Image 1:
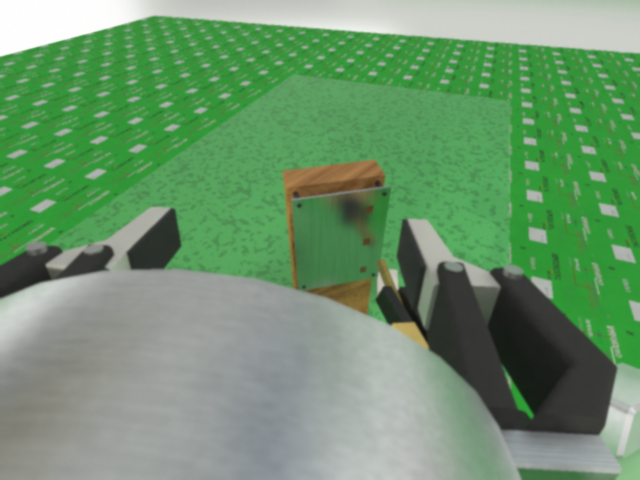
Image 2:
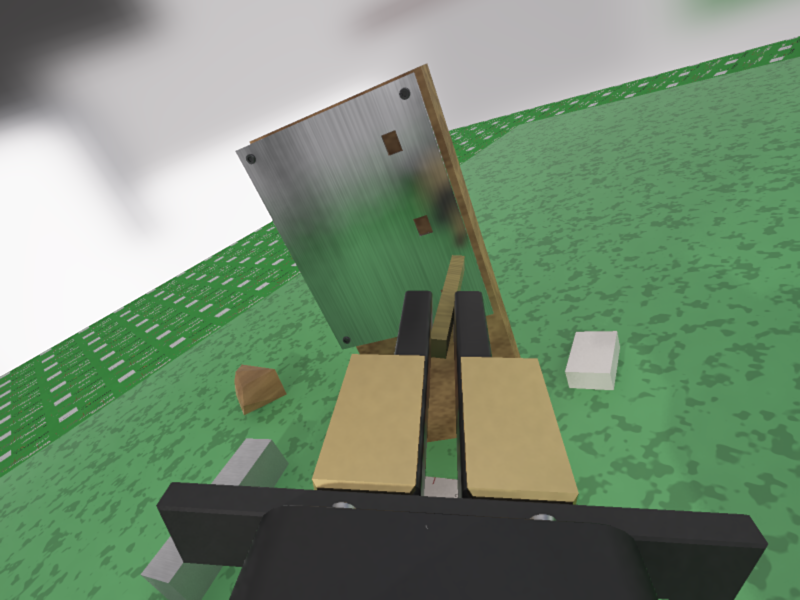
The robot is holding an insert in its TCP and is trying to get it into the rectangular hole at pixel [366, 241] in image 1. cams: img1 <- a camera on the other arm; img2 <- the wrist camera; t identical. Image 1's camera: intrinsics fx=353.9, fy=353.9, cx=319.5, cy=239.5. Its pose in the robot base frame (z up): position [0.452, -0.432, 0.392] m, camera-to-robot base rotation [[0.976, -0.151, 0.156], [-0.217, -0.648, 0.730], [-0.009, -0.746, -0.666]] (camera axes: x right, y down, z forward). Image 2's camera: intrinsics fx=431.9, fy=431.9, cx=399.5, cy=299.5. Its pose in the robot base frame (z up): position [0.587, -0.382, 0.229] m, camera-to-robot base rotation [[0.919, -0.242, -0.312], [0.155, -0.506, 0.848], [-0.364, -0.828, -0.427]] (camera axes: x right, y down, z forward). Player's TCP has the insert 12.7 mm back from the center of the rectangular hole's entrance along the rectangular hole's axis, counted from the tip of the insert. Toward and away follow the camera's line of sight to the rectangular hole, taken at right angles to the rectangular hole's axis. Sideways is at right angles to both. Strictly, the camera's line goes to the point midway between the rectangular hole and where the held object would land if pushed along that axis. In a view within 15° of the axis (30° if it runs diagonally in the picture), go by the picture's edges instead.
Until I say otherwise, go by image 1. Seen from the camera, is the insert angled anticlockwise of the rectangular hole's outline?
No

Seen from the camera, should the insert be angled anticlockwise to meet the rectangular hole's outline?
Yes

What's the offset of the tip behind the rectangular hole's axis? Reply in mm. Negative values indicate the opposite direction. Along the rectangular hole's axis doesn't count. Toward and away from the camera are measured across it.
19.7

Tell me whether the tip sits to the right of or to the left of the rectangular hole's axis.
right

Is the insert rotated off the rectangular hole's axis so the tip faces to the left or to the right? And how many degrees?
right, 4.0°

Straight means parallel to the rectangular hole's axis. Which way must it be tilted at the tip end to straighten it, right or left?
left
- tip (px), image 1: [380, 261]
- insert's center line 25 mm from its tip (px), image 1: [388, 281]
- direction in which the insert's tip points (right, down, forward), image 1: [-0.15, -0.66, 0.74]
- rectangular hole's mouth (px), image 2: [423, 225]
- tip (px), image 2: [458, 263]
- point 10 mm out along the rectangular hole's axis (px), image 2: [420, 234]
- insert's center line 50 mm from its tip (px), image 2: [441, 332]
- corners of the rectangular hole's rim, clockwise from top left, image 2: [413, 219], [426, 214], [433, 232], [419, 236]
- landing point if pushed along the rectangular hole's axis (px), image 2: [459, 251]
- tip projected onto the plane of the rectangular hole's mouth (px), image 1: [376, 252]

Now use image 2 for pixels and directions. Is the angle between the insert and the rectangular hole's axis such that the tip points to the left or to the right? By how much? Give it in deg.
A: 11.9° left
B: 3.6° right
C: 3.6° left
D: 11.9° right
B
